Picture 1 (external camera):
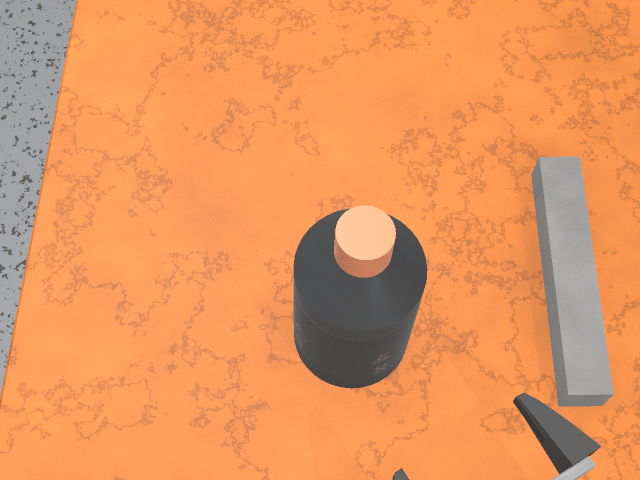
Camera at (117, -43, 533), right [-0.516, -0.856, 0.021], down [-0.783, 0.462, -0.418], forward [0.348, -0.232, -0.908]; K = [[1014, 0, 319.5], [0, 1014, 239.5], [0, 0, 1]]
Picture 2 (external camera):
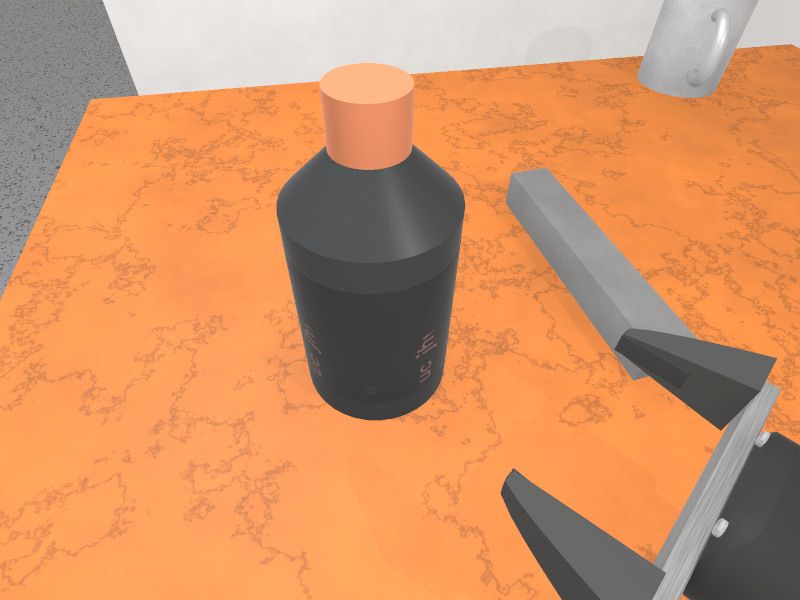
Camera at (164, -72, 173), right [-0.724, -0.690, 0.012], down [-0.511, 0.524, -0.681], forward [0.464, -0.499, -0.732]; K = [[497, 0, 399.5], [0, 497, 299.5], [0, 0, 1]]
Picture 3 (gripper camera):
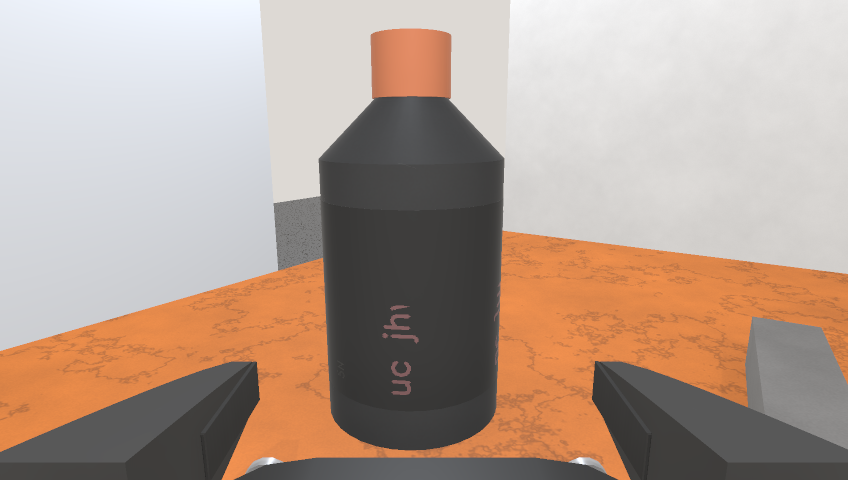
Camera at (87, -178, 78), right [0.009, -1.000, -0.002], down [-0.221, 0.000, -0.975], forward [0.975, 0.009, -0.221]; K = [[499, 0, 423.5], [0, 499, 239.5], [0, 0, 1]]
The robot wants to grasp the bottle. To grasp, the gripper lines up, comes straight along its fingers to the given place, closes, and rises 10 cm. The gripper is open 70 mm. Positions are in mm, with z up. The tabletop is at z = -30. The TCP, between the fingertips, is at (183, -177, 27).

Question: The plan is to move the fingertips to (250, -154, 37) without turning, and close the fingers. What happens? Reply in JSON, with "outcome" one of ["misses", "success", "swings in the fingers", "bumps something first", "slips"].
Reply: {"outcome": "bumps something first"}

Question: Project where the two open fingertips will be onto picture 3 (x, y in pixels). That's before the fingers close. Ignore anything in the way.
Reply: (252, 253) and (460, 252)

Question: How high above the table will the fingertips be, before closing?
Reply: 67 mm

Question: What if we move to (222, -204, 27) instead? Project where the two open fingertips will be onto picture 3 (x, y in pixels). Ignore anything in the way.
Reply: (396, 312) and (642, 312)

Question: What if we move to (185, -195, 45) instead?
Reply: (341, 294) and (681, 294)

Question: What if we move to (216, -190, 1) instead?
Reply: (348, 403) and (593, 403)

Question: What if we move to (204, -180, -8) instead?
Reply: (303, 459) and (566, 459)
